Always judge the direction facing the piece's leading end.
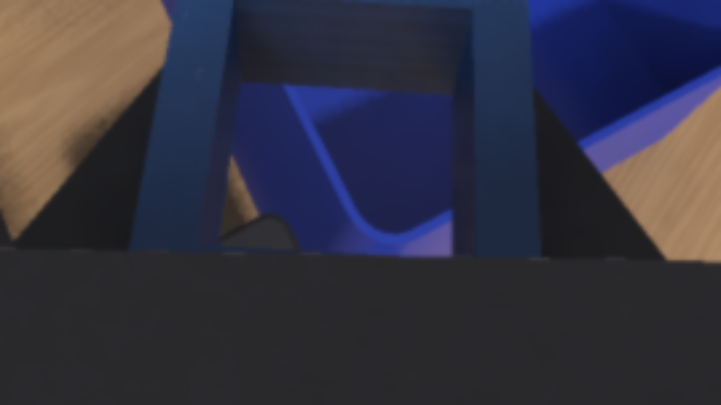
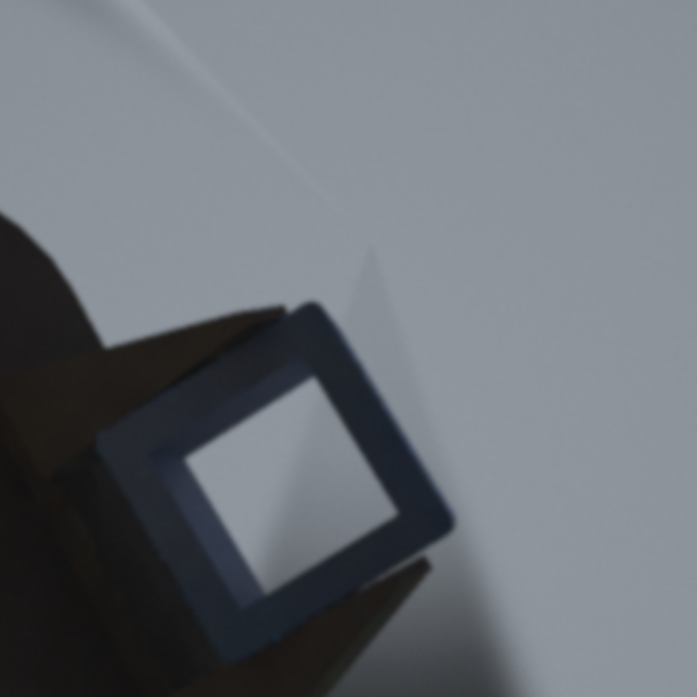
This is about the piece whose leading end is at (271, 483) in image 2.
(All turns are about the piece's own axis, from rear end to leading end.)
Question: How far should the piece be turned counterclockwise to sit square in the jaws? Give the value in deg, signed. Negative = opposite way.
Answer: -2
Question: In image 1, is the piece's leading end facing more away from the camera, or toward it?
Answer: Away
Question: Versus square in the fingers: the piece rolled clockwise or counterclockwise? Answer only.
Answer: Counterclockwise
